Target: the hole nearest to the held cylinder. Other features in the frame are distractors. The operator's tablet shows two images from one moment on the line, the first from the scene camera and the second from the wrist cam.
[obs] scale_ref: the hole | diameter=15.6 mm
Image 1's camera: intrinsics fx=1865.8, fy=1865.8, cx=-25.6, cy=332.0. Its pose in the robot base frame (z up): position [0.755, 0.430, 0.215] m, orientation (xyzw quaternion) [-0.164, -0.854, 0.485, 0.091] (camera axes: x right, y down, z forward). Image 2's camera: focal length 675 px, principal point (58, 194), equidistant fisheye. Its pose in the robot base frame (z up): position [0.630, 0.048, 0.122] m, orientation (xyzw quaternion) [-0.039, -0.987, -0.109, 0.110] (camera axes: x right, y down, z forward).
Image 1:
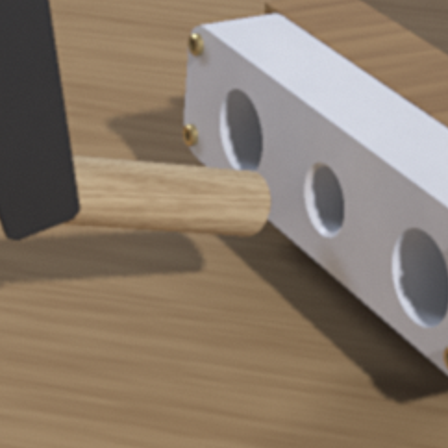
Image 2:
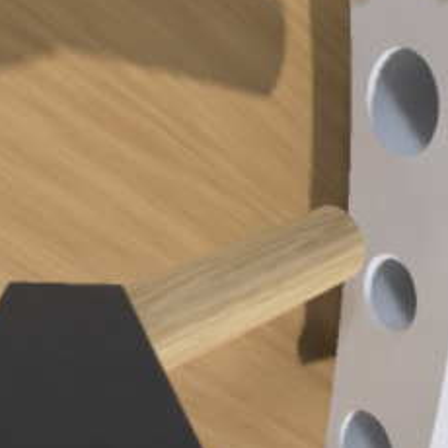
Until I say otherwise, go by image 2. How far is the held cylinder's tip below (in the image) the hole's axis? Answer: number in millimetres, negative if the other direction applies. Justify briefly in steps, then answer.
Leading end at (338, 240), hole at (389, 295)
Gap along the axis ≈ 11.3 mm
Pushed straight in, it lands at (380, 233)
Its miss has a component of 62.7 px toward the top of the picture
Scale that way ≈ 4.79 px/mm
Offset = 62.7 / 4.79 = 13.1 mm
=> -13.1
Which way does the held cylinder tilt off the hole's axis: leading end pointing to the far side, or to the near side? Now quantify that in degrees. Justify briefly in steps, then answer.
If it were straight, the held cylinder would be seen about 55° from end-on
It's seen about 42° from end-on
Its back end leans 55 - 42 = 13° to the near side, so its leading end points to the far side
=> far side, 13 deg
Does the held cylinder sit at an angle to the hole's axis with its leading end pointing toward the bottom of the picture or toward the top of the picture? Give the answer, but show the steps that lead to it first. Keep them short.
Leading end at (338, 240)
30 mm back along its center line: (233, 289)
If it were straight, that would be at (205, 261)
The difference has a component of 33.0 px toward the bottom of the picture
At about 5.6 px/mm, that's 33.0 / 5.6 = 5.9 mm
Its back end leans asin(5.9 / 30) = 11° that way, so its leading end points toward the top of the picture
=> up
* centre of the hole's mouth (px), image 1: (324, 199)
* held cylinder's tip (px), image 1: (253, 203)
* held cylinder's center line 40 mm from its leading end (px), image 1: (115, 193)
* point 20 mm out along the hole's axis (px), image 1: (247, 214)
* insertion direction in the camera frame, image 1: [0.93, -0.19, 0.31]
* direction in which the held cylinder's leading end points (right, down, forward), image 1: [0.86, 0.02, 0.52]
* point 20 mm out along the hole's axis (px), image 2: (311, 313)
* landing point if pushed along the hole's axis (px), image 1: (295, 195)
